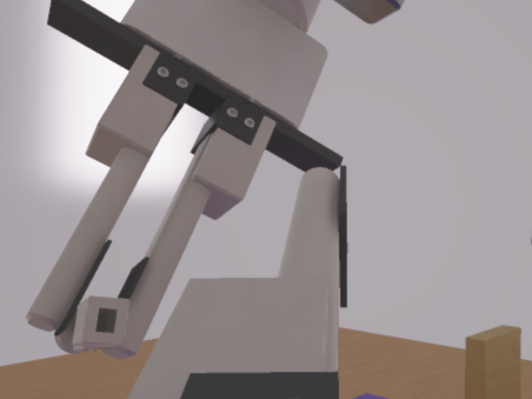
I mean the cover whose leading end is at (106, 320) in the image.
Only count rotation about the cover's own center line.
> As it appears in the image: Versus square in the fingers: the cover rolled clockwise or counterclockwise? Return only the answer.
counterclockwise
